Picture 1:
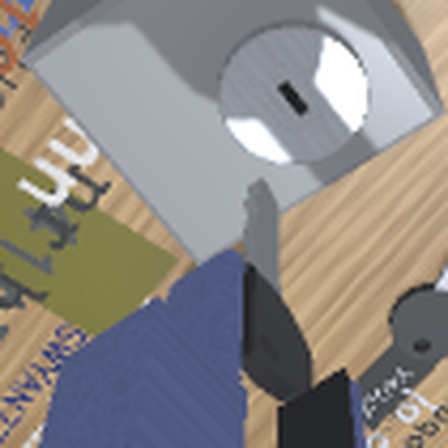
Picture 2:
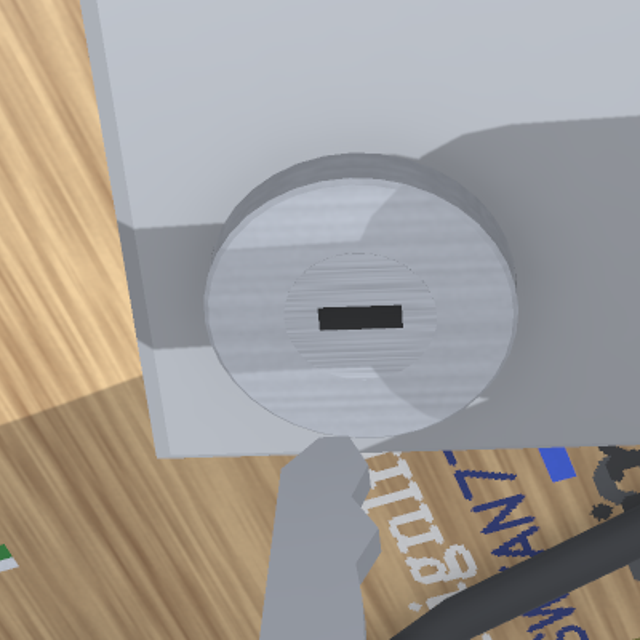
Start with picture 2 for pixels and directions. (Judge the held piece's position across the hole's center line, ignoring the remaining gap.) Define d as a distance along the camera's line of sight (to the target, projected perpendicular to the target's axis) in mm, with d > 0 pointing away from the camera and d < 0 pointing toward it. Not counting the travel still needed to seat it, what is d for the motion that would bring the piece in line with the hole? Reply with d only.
6.8
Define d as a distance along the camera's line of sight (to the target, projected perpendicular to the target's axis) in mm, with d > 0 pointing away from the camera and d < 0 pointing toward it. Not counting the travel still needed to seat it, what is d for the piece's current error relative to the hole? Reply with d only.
-6.8
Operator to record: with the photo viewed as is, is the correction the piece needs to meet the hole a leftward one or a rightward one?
Rightward
